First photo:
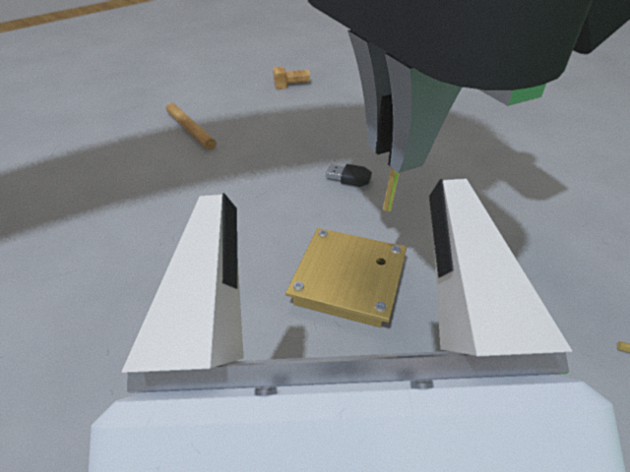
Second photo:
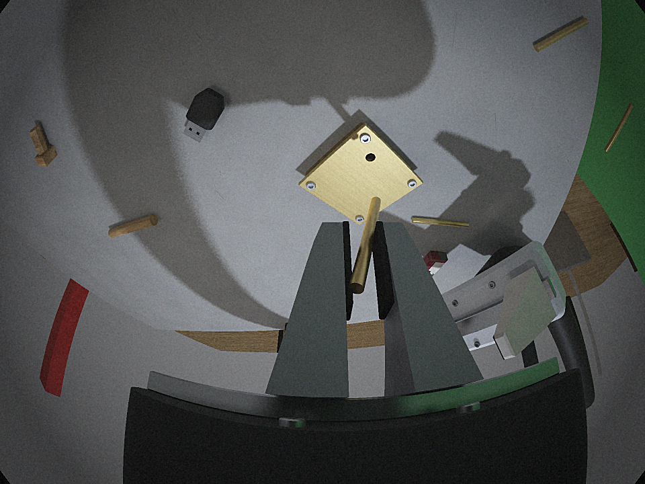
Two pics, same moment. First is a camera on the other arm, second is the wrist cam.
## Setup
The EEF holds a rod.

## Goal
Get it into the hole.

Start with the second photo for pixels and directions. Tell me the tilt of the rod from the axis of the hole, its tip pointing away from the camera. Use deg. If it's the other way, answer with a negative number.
19
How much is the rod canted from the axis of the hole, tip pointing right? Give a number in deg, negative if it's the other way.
10
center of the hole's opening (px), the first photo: (381, 261)
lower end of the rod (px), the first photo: (386, 209)
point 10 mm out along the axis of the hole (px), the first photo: (382, 248)
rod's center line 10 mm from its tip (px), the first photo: (390, 190)
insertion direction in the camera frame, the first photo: [0.01, 0.73, 0.68]
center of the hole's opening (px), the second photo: (370, 157)
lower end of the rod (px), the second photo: (376, 201)
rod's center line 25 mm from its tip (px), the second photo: (369, 232)
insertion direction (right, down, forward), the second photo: [0.02, -0.79, 0.61]
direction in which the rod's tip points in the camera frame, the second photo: [0.28, -0.58, 0.77]
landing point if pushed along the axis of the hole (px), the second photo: (367, 156)
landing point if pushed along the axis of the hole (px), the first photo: (379, 259)
